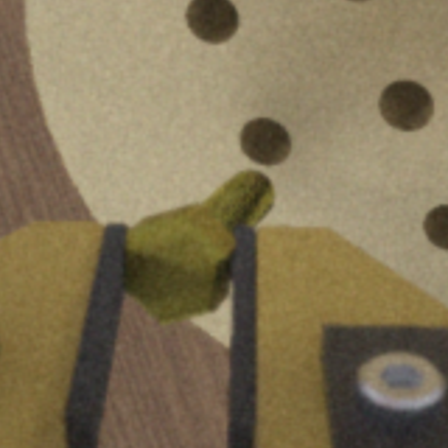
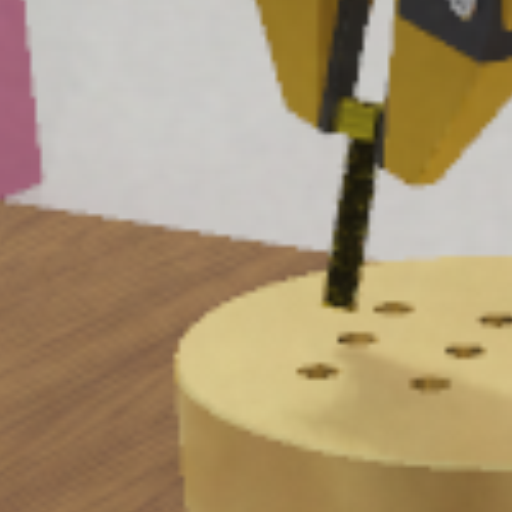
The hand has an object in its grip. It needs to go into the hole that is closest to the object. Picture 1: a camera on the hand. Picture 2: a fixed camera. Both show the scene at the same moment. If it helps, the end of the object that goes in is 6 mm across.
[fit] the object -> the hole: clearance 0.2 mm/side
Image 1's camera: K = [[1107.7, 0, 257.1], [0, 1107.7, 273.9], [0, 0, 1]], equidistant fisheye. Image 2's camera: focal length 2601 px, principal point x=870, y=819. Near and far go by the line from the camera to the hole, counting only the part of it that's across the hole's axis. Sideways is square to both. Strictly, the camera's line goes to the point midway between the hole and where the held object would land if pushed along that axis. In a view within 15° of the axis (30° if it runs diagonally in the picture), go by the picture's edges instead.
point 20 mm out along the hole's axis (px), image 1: x=216, y=227
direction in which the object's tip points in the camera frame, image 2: [-0.21, 0.94, 0.27]
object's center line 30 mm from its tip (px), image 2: x=369, y=112

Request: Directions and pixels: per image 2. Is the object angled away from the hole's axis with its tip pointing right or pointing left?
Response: left
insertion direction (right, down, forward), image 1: [0.25, -0.54, 0.80]

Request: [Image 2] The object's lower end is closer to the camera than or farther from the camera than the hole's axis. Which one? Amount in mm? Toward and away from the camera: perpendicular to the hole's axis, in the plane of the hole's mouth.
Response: closer, 2.6 mm

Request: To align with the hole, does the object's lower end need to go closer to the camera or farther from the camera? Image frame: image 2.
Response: farther
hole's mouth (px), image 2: x=357, y=339
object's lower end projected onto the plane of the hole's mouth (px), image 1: x=264, y=169

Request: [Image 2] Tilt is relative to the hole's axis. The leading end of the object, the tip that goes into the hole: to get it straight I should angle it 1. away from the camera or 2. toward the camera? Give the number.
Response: 1

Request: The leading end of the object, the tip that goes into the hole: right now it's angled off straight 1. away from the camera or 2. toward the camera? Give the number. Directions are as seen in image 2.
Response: 2
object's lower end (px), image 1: x=251, y=193
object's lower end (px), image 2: x=338, y=307
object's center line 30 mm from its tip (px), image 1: x=174, y=268
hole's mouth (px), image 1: x=265, y=142
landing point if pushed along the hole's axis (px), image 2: x=340, y=344
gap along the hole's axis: 6.0 mm
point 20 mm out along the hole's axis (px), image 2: x=351, y=213

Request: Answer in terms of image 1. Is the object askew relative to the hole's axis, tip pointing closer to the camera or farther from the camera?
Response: farther

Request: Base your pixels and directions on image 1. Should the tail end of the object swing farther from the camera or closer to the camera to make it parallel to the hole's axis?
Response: farther
